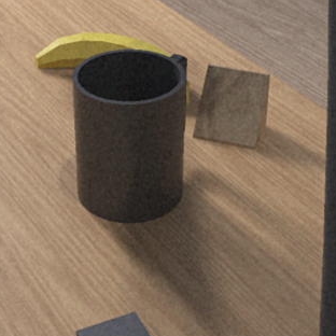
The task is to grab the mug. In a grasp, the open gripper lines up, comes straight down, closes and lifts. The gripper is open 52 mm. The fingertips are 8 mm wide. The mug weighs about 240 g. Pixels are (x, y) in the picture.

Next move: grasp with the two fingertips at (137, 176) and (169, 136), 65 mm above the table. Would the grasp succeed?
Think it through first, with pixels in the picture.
Way in: a finger hits the mug at (167, 93).
Answer: No
